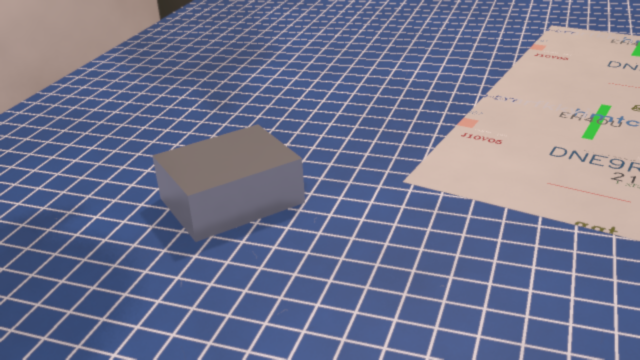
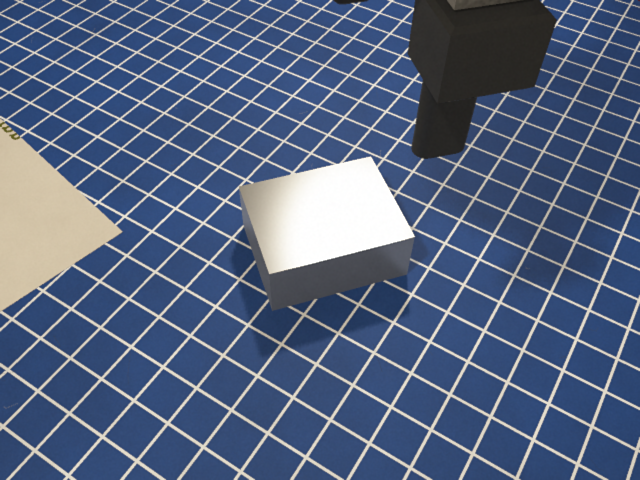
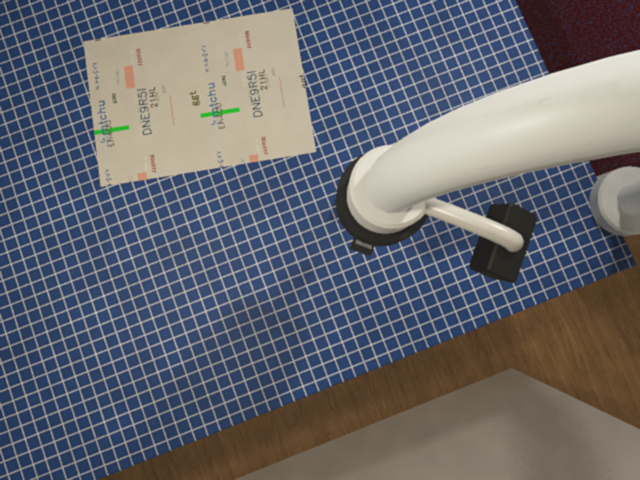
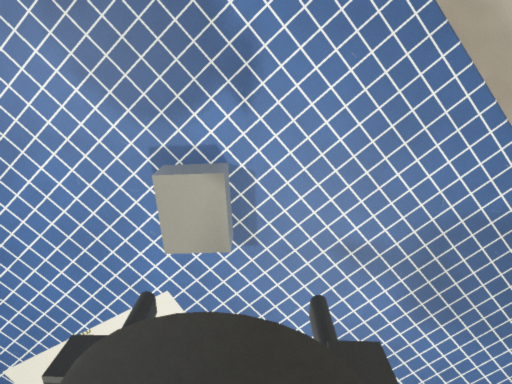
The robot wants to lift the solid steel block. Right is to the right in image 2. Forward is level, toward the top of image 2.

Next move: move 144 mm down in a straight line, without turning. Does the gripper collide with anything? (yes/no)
yes
